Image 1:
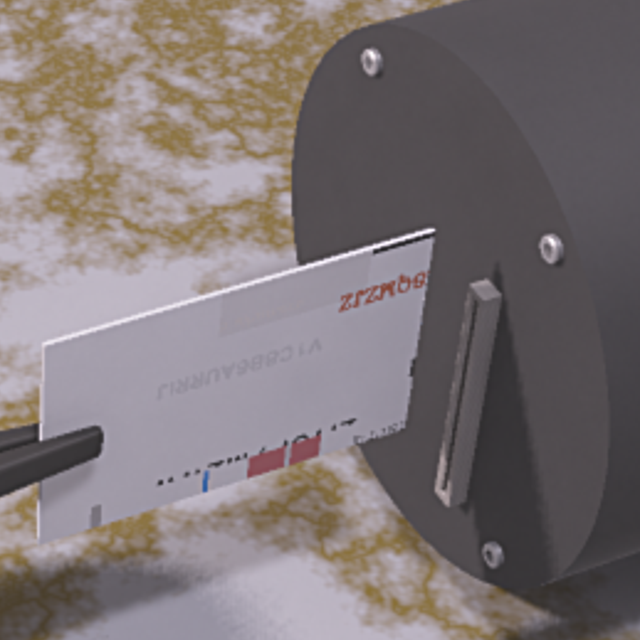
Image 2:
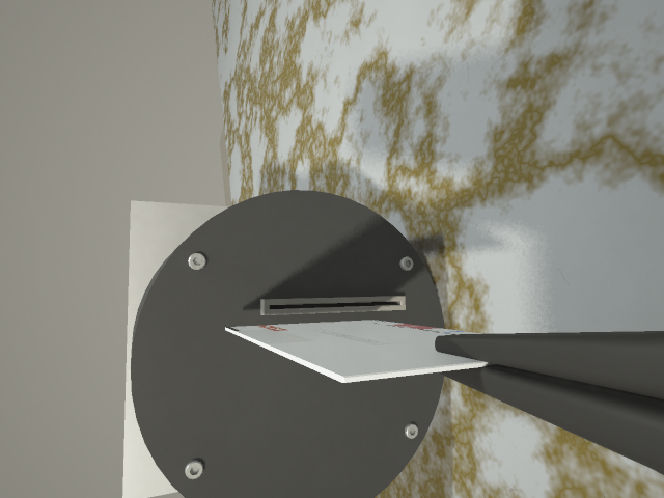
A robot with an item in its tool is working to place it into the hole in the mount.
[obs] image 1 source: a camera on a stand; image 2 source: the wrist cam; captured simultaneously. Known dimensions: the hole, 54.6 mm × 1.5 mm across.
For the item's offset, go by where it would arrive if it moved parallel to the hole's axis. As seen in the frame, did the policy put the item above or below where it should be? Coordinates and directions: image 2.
Below
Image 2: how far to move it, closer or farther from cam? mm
farther, 16 mm
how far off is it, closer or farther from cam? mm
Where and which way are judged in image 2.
closer, 16 mm
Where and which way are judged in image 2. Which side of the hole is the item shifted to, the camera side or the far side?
The camera side, 16 mm.
